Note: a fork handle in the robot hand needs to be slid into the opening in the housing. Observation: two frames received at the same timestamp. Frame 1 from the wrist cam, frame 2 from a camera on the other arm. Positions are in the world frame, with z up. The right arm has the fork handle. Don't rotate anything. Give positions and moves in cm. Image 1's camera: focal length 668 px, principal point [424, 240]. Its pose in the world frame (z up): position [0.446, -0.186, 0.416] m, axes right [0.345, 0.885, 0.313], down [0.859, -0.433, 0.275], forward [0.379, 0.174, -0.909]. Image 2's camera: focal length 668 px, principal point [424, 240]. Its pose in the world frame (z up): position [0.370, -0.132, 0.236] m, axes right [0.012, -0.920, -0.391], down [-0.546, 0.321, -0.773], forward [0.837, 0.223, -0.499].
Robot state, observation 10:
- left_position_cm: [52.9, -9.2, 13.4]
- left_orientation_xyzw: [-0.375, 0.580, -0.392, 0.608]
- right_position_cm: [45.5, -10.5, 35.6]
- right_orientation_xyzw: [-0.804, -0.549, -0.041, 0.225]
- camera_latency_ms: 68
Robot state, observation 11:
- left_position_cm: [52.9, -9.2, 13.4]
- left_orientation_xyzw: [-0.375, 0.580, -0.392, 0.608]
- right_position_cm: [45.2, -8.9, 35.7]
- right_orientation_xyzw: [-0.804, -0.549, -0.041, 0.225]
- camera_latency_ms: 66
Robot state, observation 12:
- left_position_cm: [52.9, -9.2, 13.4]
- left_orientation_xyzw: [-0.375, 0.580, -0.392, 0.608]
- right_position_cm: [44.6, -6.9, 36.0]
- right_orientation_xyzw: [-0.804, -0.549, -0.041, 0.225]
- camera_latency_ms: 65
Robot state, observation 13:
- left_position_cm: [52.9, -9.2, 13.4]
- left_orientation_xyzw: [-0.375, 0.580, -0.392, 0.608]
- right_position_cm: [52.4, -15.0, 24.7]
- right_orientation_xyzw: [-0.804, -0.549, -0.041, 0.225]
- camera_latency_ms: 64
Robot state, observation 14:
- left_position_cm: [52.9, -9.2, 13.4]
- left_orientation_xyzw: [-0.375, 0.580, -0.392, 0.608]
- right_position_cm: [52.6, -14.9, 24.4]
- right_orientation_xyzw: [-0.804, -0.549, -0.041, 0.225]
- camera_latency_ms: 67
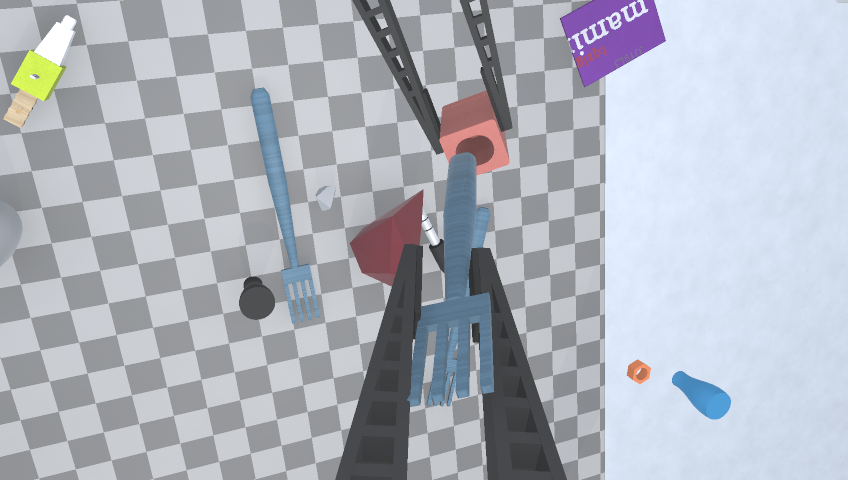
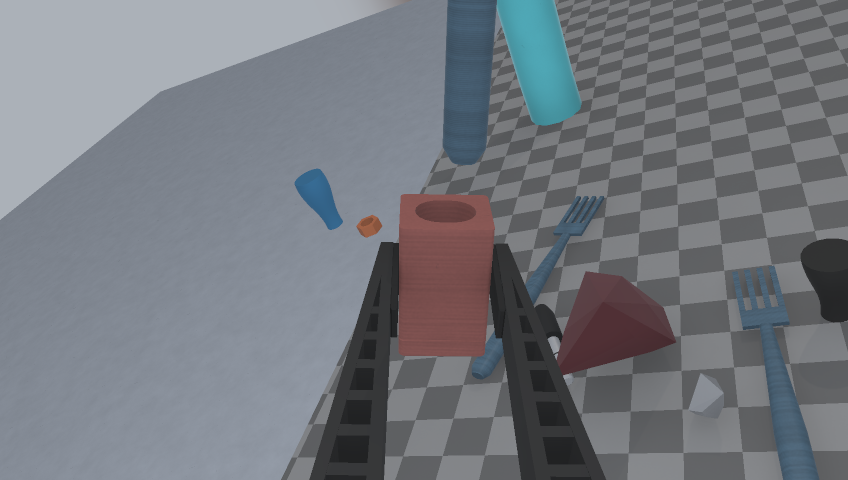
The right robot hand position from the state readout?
[52.6, -14.9, 24.4]

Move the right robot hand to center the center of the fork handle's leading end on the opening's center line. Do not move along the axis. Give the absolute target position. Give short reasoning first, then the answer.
Now at [52.6, -14.9, 24.4]
Move by [0.5, 0.4, 0.1]
x: 52.6 + 0.5 = 53.1
y: -14.9 + 0.4 = -14.5
z: 24.4 + 0.1 = 24.5
So: [53.1, -14.5, 24.5]
